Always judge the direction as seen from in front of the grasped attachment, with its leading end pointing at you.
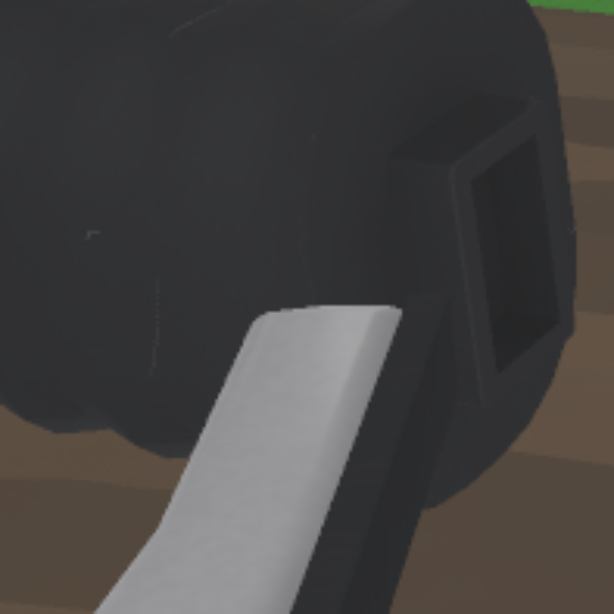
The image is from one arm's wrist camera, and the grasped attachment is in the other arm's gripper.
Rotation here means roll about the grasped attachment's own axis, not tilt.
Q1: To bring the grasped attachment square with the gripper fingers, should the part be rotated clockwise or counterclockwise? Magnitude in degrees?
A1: Clockwise, 13°
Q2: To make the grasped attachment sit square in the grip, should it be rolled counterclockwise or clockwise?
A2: Clockwise
